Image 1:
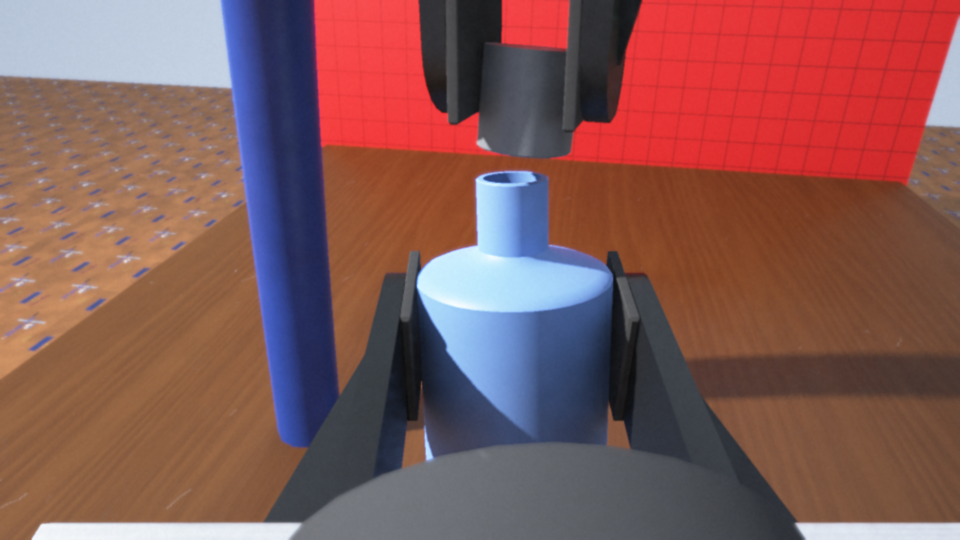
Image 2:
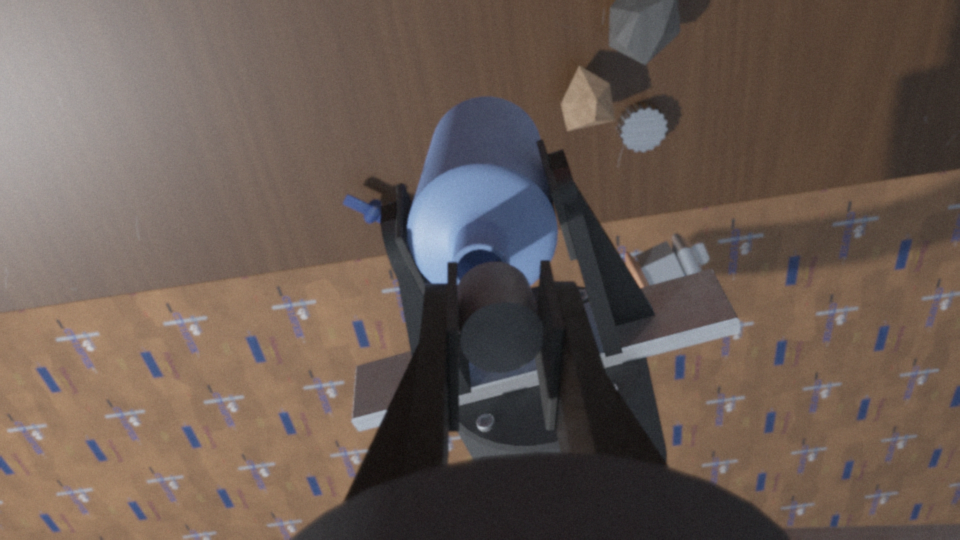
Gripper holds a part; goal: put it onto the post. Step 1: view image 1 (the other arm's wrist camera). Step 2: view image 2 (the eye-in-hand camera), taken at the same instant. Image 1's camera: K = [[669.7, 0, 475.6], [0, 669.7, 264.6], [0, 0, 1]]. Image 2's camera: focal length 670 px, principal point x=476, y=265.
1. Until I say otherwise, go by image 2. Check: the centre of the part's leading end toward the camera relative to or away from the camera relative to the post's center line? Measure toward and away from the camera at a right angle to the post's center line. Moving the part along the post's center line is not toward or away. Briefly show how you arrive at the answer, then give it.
Image 2: leading end at x=493, y=294, post at x=480, y=270
Image 1: leading end at x=523, y=148, post at x=512, y=177
Let g be the gap along the axis, d the offset away from image 2's camera, and s the offset to the right in image 2
s ≈ 2.7 mm
In image 2 it looks 4.6 mm out along the axis: 0.46 g + 0.89 d - 0.02 s = 4.6
In image 1 it looks 4.6 mm out along the axis: 0.98 g - 0.18 d - 0.05 s = 4.6
Solving: g = 5.3 mm, d = 2.5 mm
=> away

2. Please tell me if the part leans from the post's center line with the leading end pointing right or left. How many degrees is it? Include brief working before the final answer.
Leading end at x=493, y=294
10 mm back along its center line: x=499, y=322
If it were straight, that would be at x=492, y=321
The difference has a component of 6.2 px right
At about 5.44 px/mm, that's 6.2 / 5.44 = 1.1 mm
Its rear end leans asin(1.1 / 10) = 6° that way, so its leading end points left
=> left, 6°
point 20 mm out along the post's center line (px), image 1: x=510, y=50
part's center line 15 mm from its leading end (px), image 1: x=533, y=49
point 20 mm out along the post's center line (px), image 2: x=477, y=323
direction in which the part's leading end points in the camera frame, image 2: [-0.09, -0.46, 0.88]
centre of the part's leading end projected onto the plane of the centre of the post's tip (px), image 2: x=493, y=282
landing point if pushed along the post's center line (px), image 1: x=523, y=181

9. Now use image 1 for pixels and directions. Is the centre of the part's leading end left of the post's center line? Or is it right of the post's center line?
right
